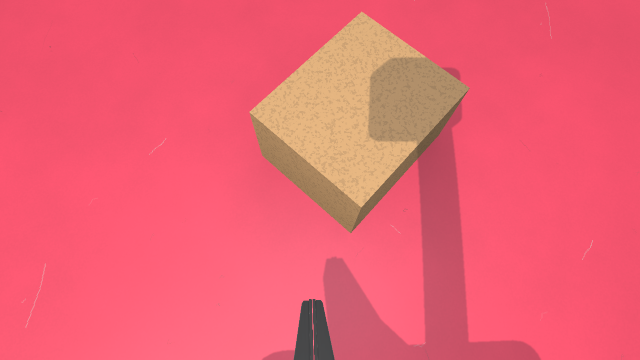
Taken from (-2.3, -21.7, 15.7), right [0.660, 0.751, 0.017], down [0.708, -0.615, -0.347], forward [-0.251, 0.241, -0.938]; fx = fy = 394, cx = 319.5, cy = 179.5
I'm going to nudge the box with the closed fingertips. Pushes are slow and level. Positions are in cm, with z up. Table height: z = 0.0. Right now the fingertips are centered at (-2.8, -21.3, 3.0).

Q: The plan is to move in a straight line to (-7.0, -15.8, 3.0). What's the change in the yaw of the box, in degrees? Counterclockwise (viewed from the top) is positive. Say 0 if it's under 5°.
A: 0

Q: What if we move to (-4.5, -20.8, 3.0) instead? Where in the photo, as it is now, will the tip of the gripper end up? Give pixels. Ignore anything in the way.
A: (288, 253)

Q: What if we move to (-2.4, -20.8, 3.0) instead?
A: (333, 304)

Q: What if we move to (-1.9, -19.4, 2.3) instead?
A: (372, 289)

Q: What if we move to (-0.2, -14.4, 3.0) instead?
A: (518, 223)
